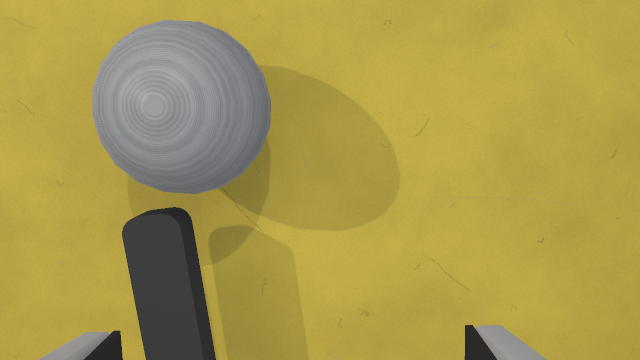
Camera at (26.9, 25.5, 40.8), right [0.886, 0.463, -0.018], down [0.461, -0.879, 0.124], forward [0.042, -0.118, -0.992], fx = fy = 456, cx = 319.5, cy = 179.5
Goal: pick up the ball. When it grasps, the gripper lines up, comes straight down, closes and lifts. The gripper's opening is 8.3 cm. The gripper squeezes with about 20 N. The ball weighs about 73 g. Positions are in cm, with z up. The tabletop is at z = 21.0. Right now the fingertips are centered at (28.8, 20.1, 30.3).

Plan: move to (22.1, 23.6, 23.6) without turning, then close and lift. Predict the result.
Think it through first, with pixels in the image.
Open fingertips: (82, 112) and (302, 106)
Their height above the table: 2.6 cm
Way in: clear.
The fingers overlap it by 3.6 cm from their tips.
Width at the pads: 6.1 cm
Once gripped, the pads press on it head-on.
Weight: about 73 g
Center of mass: (186, 109), 0.0 cm horizontally from the middle of where it's gripped
The pads can hold that.
Answer: It's held firmly, and lifts cleanly.

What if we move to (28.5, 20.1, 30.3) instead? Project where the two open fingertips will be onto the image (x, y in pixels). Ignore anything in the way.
(112, 355) and (453, 350)

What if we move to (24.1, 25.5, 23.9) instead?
(148, 90) and (375, 84)

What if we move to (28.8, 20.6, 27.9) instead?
(166, 306) and (448, 301)
